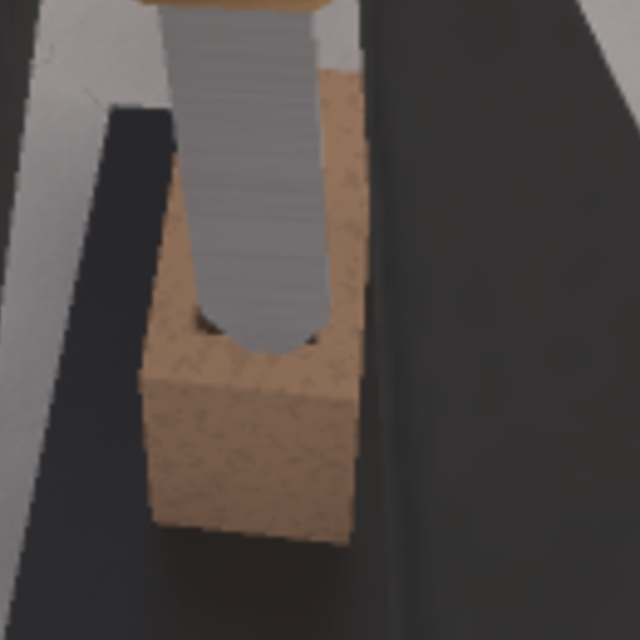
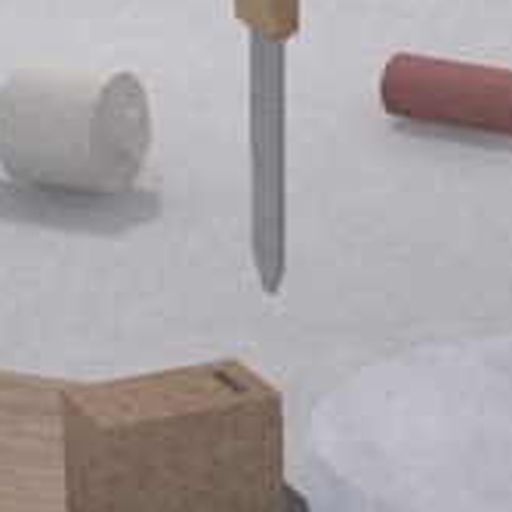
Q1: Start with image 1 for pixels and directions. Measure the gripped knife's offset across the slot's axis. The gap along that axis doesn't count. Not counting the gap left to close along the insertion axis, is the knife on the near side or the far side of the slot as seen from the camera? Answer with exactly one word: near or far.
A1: near
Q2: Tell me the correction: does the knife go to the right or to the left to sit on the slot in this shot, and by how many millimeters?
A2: To the left, 1.6 millimeters
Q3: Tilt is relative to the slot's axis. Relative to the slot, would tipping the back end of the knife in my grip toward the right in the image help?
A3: Yes
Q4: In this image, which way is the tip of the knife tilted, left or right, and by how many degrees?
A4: Right, 3 degrees
